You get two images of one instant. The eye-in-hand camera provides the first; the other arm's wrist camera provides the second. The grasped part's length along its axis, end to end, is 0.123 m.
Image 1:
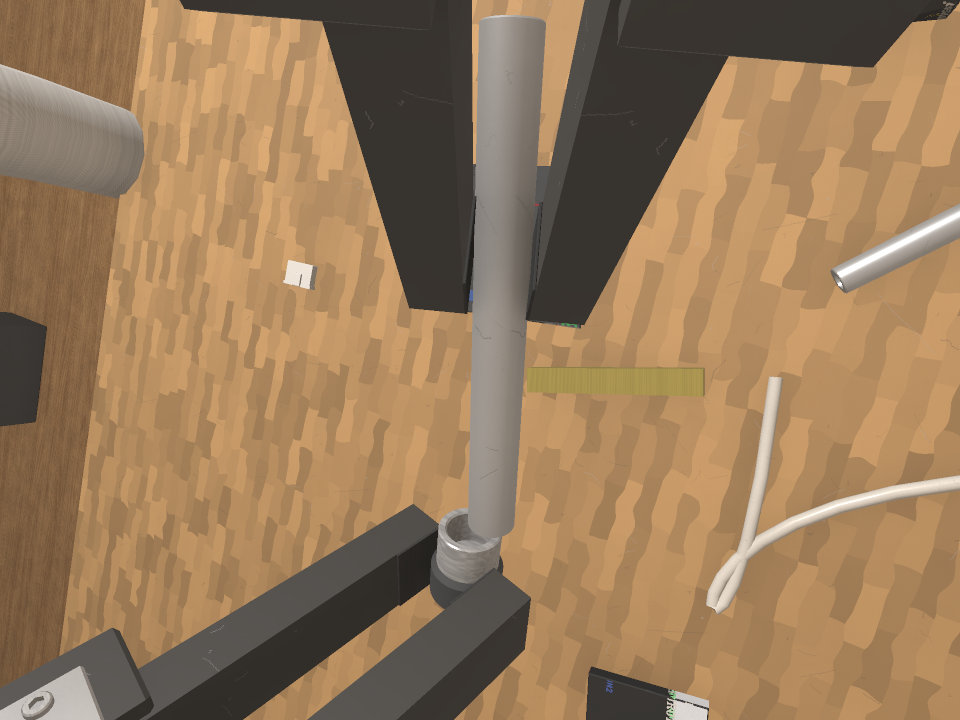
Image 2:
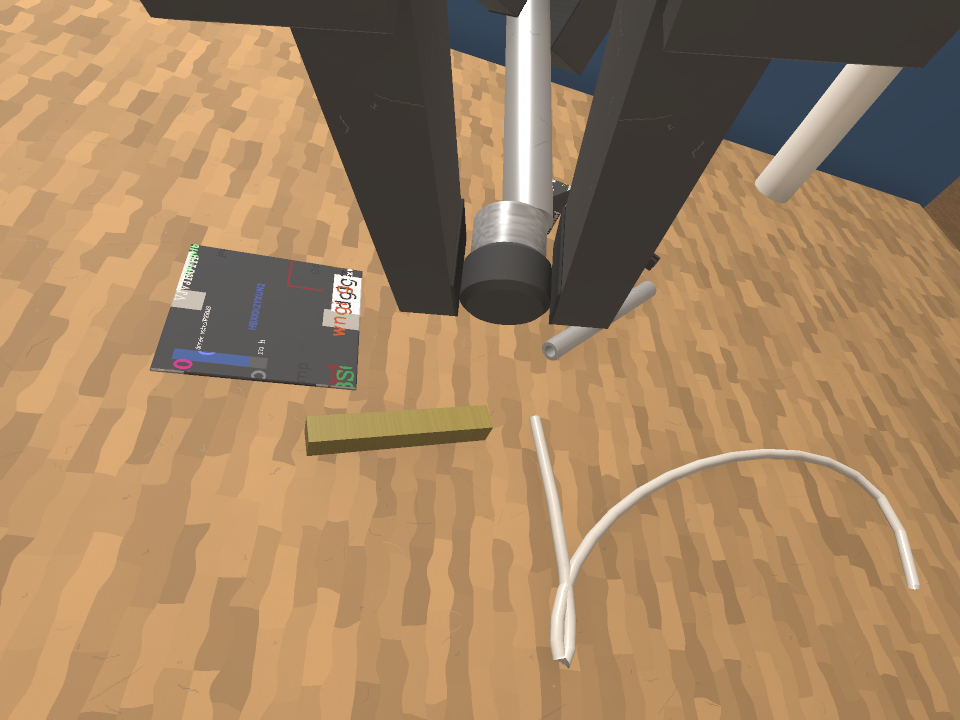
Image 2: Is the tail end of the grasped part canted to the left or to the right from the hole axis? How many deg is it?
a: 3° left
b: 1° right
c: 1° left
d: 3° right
a

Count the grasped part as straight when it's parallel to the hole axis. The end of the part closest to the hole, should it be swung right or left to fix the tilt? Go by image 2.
It should be swung left.

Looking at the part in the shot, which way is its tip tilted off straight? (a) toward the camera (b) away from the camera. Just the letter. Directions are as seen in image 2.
b

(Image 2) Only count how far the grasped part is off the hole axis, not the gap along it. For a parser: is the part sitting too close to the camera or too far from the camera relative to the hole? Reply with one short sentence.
It is too far from the camera.

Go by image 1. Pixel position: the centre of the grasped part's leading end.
[491, 521]

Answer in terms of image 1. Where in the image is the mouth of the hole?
[470, 527]

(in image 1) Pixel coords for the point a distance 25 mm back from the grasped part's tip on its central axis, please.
[494, 446]

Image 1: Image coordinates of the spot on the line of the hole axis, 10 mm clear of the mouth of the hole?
[473, 499]

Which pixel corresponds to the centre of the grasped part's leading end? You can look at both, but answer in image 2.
[527, 222]

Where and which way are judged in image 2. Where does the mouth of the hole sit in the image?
[510, 223]

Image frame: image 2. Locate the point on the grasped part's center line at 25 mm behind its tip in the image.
[527, 144]

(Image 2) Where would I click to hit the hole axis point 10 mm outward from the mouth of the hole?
[512, 190]

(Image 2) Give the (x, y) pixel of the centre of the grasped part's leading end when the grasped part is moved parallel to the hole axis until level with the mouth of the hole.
[526, 232]

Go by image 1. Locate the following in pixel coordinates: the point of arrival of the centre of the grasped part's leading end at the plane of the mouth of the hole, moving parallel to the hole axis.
[490, 530]

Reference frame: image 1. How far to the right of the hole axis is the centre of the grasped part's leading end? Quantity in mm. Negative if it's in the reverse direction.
5.7

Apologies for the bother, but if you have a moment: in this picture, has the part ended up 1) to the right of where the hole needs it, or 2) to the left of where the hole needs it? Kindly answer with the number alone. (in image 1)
1

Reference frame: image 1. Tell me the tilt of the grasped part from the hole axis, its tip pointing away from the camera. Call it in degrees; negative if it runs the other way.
0
